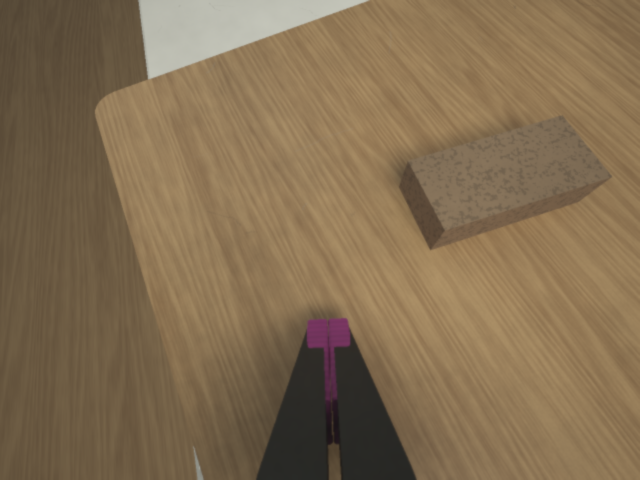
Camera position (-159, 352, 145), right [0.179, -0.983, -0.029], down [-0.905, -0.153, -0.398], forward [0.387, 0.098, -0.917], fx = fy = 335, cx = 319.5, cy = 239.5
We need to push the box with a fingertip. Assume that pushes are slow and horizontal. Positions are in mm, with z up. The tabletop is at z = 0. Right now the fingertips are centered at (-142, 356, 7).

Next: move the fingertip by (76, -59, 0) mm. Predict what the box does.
It slides along with almost no turn.
